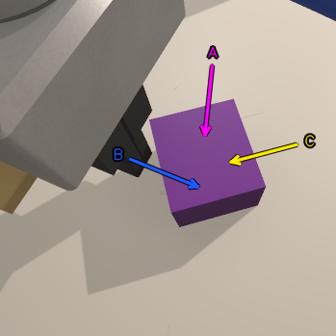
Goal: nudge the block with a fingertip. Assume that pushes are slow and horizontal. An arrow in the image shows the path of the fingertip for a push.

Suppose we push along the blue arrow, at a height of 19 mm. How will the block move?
It slides, and turns counterclockwise by about 20° (seen from above).
